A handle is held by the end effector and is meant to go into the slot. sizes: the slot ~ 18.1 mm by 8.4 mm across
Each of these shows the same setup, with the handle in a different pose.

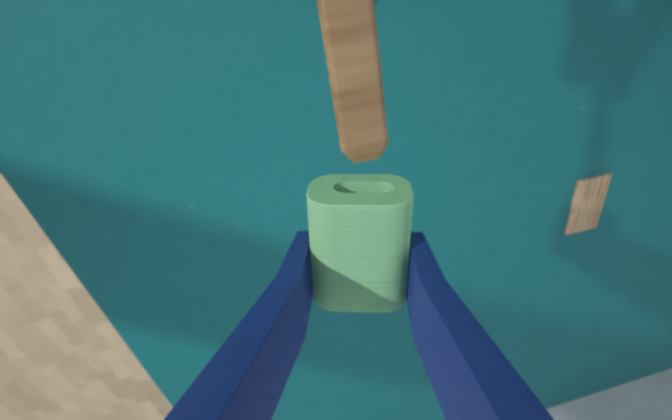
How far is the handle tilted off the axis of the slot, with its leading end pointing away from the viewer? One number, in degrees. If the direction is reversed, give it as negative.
+1.2
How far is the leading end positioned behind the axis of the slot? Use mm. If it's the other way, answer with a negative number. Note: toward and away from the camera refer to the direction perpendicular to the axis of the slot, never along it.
+3.8
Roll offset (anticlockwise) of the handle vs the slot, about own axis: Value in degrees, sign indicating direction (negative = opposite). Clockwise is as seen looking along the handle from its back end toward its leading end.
+9.9
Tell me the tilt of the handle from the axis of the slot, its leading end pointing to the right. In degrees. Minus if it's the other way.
+7.8
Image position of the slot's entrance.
[363, 187]

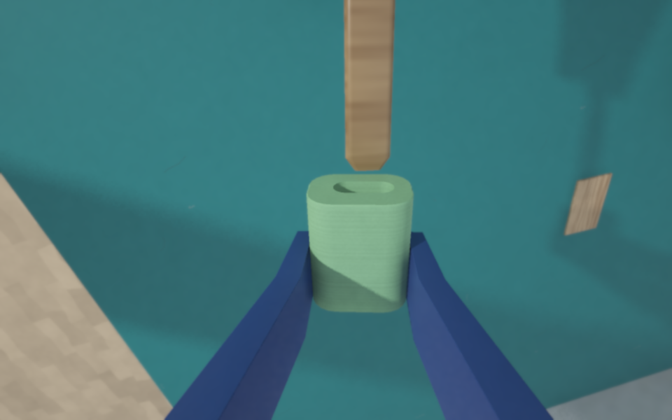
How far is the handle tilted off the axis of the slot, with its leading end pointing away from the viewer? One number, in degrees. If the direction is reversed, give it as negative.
-5.1
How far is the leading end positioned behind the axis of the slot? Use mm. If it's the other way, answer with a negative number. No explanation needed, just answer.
+10.1
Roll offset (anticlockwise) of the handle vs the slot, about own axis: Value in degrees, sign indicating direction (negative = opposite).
+9.2
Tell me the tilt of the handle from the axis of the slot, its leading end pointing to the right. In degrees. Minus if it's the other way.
+0.1
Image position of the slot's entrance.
[363, 187]

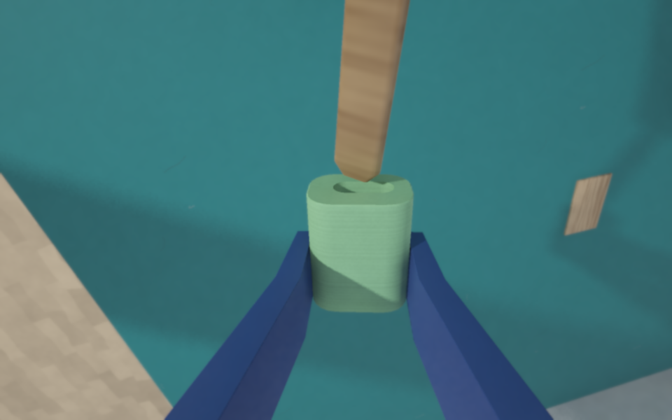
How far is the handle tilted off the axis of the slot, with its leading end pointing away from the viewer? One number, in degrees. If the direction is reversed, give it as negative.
+16.6
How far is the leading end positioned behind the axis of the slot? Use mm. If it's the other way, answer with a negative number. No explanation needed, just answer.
+0.2
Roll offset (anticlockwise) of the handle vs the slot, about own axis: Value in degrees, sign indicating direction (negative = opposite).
-22.9
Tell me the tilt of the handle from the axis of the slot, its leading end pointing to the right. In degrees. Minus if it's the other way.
-5.5
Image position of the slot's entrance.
[363, 187]

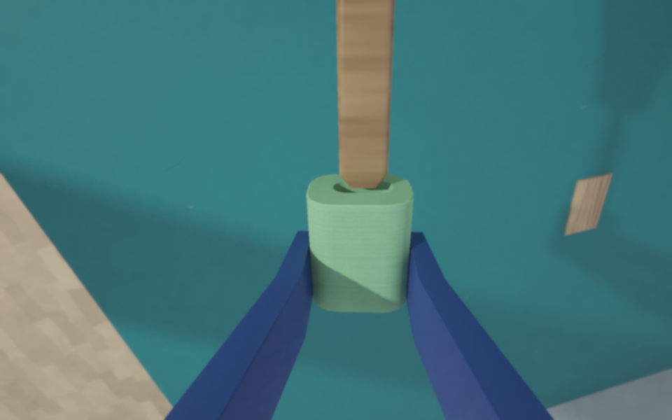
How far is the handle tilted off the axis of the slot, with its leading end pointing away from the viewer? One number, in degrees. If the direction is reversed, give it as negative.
0.0
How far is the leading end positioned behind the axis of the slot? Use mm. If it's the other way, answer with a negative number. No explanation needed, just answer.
0.0
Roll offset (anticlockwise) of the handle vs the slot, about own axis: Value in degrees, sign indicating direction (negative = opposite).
0.0
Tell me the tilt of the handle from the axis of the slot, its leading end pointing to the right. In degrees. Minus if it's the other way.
0.0
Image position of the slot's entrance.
[363, 187]

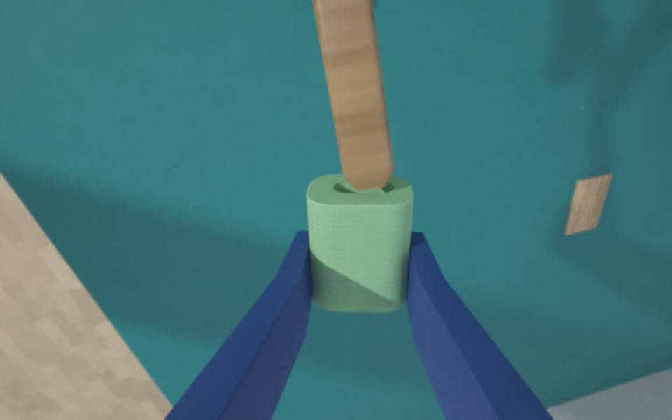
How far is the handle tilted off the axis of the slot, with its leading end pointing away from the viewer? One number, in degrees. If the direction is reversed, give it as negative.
-6.1
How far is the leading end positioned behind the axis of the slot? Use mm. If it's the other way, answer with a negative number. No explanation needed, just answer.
-5.8
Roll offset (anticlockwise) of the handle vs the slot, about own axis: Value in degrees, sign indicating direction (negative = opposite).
-3.3
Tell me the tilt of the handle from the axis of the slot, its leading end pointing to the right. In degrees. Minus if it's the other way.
+9.4
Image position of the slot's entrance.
[363, 187]

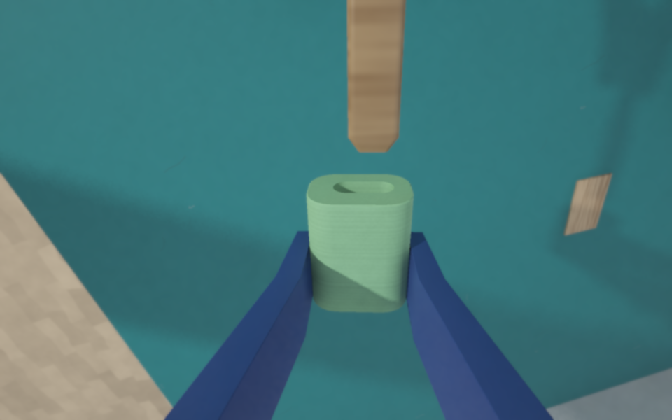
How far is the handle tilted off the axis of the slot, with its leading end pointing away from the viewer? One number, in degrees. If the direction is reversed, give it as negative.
0.0
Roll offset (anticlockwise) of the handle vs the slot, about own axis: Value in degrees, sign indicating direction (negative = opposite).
+1.4
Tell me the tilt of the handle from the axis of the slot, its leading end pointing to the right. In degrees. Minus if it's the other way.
0.0
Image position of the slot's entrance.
[363, 187]

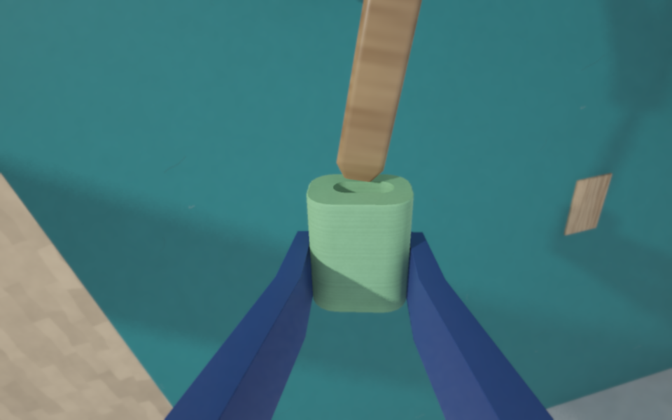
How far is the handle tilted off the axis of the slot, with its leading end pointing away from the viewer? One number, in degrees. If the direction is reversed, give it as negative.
-1.0
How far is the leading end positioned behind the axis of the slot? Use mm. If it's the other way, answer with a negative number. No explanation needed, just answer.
+1.6
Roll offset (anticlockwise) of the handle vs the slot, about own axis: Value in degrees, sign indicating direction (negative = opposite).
+2.6
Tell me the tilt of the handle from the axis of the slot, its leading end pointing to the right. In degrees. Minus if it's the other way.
-10.2
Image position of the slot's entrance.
[363, 187]
